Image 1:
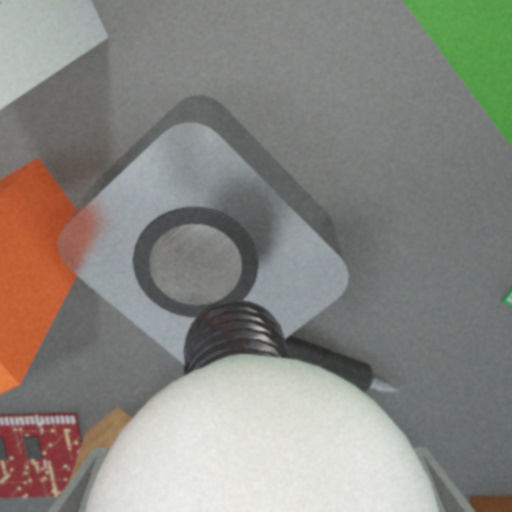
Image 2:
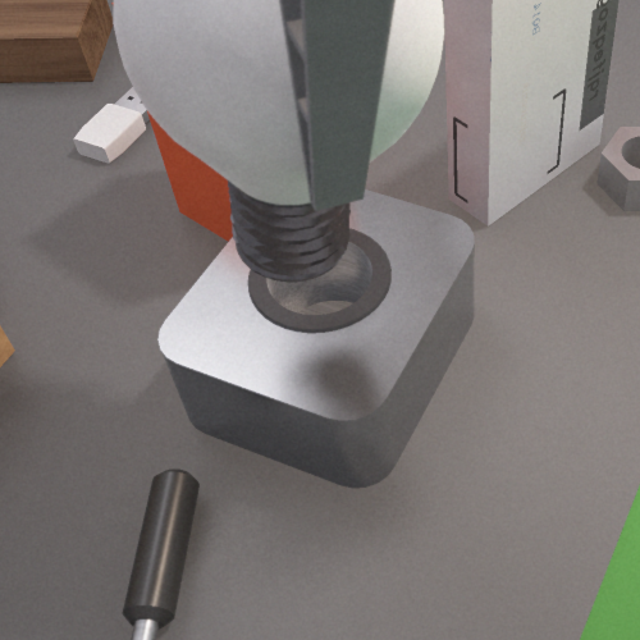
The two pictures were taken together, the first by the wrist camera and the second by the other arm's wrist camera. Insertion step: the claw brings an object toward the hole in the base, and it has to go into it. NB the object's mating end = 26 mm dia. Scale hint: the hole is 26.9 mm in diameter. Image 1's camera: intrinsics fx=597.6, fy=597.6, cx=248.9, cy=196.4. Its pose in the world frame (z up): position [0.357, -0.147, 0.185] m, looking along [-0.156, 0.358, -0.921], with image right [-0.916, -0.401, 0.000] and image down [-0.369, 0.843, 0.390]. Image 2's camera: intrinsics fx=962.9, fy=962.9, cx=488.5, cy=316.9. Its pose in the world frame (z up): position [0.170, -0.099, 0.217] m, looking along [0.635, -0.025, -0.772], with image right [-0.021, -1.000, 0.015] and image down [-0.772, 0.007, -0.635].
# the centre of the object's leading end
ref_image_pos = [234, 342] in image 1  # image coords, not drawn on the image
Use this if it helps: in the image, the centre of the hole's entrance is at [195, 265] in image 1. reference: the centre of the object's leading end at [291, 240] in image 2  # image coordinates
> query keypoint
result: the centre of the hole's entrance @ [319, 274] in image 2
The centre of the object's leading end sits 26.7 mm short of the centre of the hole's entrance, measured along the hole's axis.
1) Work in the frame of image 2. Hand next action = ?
Tilt the object's tail end 6° to the left and 5° away from the viewer, pivoting on its leading end. Shift the object 5.0 mm to the right and 12.9 mm away from the viewer. Then guide it straight in.
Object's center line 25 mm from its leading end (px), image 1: [242, 404]
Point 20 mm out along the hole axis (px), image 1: [189, 303]
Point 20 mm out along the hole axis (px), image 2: [309, 219]
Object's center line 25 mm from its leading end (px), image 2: [289, 161]
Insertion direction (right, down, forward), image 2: [-0.01, 0.64, 0.77]
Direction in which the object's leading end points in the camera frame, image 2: [-0.14, 0.59, 0.80]
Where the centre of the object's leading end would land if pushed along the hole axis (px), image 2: [307, 315]
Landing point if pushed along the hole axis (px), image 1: [236, 287]
